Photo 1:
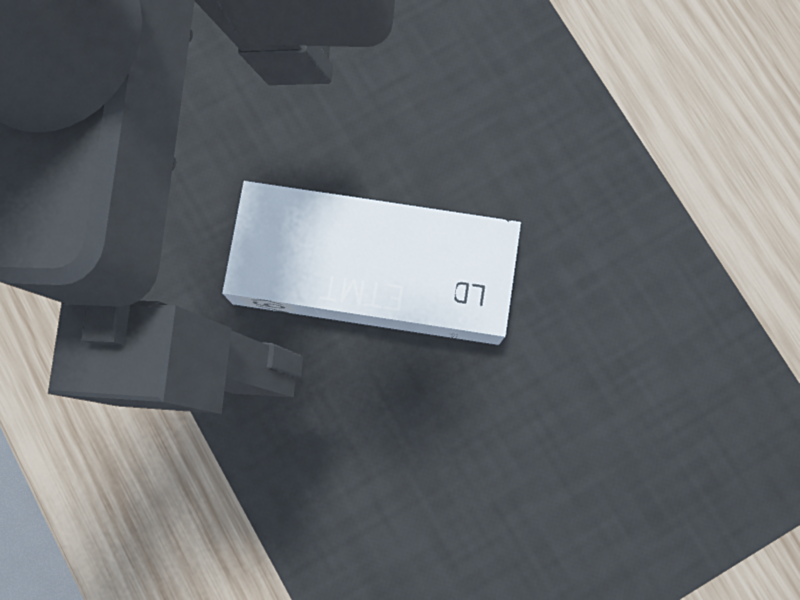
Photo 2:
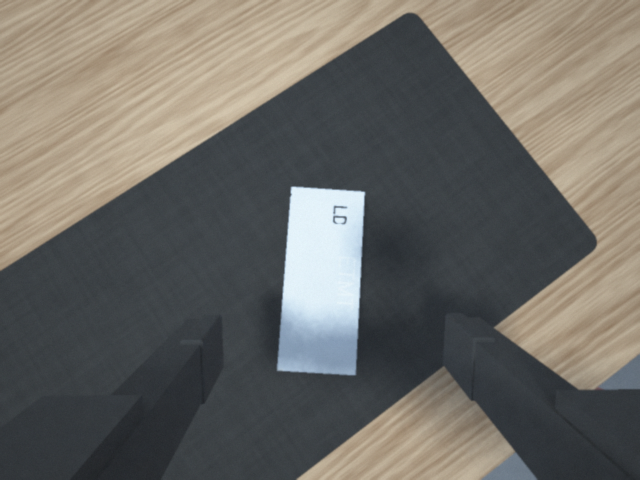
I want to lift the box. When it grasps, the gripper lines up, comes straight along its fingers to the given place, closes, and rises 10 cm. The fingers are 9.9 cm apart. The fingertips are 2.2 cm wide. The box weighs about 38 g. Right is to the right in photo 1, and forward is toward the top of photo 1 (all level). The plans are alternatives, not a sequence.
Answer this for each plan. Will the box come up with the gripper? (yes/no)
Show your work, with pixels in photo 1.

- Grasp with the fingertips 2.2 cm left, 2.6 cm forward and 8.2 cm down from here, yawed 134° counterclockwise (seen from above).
Open fingertips: (168, 278) and (344, 140)
Their height above the table: 1.2 cm
Way in: clear.
The fingers overlap it by 1.6 cm from their tips.
They meet a corner or a slope.
That's too steep for friction to hold.
Answer: no

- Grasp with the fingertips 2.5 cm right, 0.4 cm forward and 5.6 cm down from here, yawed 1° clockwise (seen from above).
Open fingertips: (348, 361) and (375, 129)
Their height above the table: 3.8 cm
Way in: clear.
Between the pads: nothing. They close 1.0 cm short of it.
Answer: no

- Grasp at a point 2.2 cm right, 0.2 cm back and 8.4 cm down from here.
Open fingertips: (346, 383) and (367, 163)
Their height above the table: 1.0 cm
Way in: clear.
The fingers overlap it by 1.9 cm from their tips.
Width at the pads: 5.0 cm
Once gripped, the pads press on it head-on.
Weight: about 38 g
Center of mass: (373, 264)
The pads can hold that.
Answer: yes
